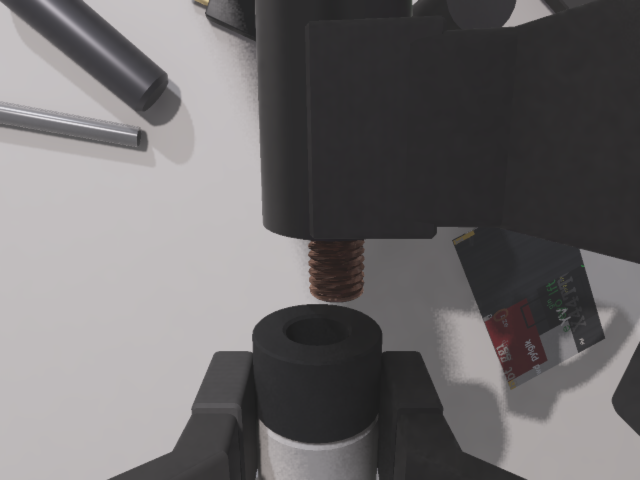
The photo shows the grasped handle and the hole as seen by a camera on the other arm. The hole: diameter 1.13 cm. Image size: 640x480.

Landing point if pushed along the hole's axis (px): (336, 324)
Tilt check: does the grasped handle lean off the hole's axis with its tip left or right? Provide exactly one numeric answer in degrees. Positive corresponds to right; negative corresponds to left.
1.4
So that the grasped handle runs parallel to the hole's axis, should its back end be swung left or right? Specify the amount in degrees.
Right, 1.4 degrees
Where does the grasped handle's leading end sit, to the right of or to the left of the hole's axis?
Right
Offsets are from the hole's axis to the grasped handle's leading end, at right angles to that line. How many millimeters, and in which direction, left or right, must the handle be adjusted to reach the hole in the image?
3 mm, left
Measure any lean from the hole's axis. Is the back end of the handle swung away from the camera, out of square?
No
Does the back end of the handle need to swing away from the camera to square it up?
Yes
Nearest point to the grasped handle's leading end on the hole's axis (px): (317, 295)
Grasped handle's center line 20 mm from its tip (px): (335, 180)
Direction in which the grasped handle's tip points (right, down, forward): [0.03, 0.95, 0.31]
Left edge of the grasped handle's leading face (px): (310, 291)
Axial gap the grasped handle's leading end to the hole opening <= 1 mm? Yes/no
No
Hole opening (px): (317, 328)
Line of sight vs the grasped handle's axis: 65.1 degrees
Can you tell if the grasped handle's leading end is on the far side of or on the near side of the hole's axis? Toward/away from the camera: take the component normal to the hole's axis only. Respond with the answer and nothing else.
Far side
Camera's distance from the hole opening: 7.8 cm
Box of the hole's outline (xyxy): [285, 315, 348, 343]
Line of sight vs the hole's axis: 63.6 degrees
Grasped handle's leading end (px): (336, 291)
